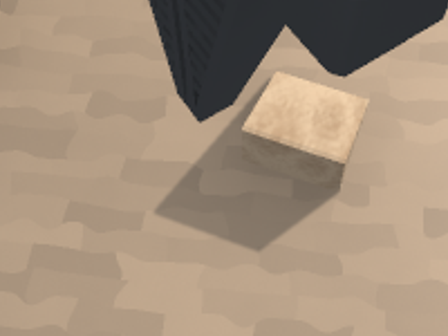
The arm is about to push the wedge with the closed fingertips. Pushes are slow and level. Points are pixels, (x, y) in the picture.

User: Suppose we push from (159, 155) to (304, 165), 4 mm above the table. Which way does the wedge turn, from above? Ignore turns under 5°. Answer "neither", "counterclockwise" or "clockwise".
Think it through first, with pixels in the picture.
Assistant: In the picture, it goes mostly right.
The center of mass is at (303, 132). Projected to the push's height, it's at (302, 137).
The push's line passes below the center of mass.
Pushing right, below the center of mass, turns it counterclockwise.
Answer: counterclockwise
